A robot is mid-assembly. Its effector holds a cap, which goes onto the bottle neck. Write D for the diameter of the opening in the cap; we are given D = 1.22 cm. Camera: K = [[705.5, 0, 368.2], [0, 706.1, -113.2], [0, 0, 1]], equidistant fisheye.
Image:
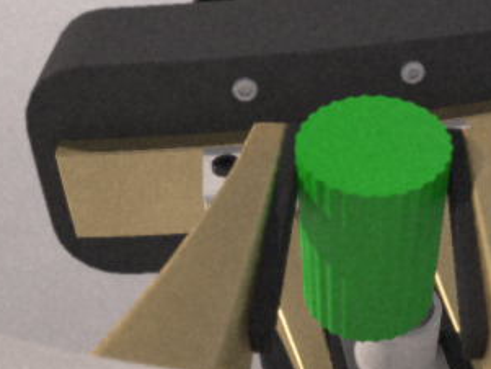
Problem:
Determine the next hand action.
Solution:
Swing the cap's rear end 3° away from the camera, pivoting on its leading end. Shift the cap 4.5 mm right and 0.7 mm away from the camera. Then push it straight on.
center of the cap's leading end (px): (368, 291)
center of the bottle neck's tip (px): (400, 306)
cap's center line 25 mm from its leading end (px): (373, 157)
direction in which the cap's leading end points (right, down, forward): [-0.02, 0.94, 0.35]
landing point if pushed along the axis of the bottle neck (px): (367, 309)
